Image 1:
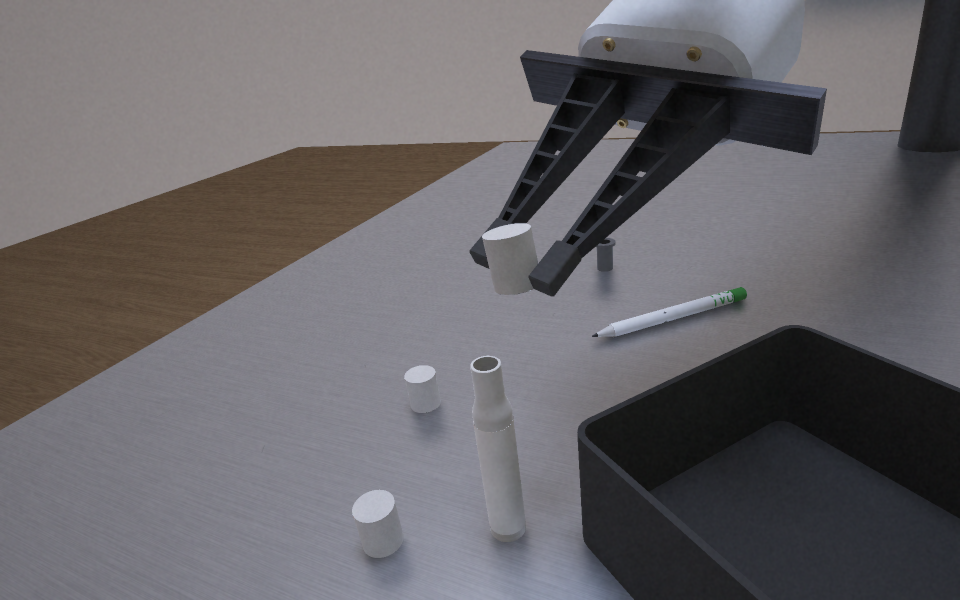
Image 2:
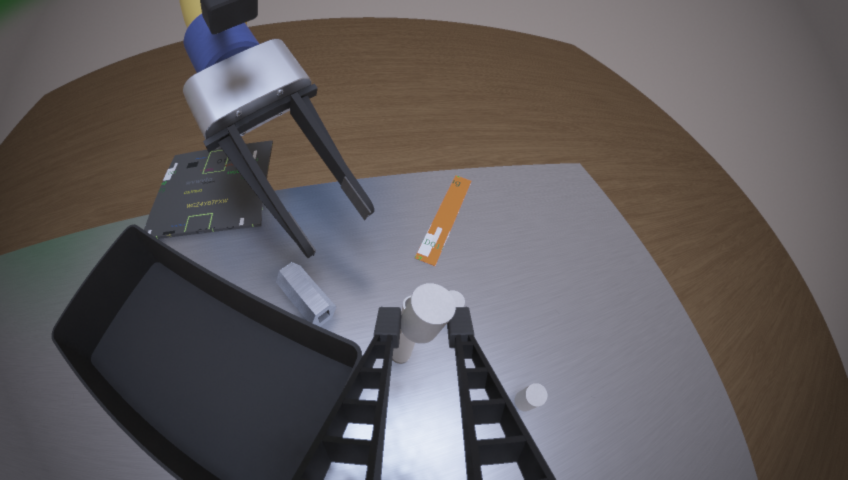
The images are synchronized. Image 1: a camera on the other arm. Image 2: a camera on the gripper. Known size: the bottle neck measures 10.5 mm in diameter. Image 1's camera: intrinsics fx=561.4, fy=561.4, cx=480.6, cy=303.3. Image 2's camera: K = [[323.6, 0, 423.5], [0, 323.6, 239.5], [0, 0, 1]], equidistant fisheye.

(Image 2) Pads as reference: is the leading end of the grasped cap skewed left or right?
left

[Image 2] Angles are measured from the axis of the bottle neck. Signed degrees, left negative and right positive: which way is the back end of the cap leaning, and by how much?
+7°

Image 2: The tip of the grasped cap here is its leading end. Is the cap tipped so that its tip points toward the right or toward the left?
Its tip points toward the left.

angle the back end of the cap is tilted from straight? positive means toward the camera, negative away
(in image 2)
-3°

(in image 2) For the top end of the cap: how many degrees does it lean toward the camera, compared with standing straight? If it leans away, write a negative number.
-3°

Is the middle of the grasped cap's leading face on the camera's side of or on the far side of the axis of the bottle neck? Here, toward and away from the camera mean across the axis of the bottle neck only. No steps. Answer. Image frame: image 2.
camera's side

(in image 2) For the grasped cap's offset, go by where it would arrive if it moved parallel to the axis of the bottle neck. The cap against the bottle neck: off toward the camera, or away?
toward the camera

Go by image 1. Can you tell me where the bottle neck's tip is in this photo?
(485, 363)

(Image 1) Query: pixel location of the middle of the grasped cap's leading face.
(518, 285)

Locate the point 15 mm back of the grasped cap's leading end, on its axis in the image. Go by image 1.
(509, 244)

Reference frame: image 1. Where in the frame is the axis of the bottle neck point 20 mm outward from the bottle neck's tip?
(478, 311)

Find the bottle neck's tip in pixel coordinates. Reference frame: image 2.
(413, 304)

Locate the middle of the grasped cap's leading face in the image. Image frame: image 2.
(419, 325)

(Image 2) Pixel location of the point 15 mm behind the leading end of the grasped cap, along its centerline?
(430, 308)

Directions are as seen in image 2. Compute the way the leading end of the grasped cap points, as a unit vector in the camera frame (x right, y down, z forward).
[-0.28, 0.61, 0.74]

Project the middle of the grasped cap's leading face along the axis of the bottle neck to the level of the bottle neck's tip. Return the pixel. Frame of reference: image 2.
(413, 342)

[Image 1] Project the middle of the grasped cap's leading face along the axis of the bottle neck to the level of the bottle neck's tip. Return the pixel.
(523, 337)
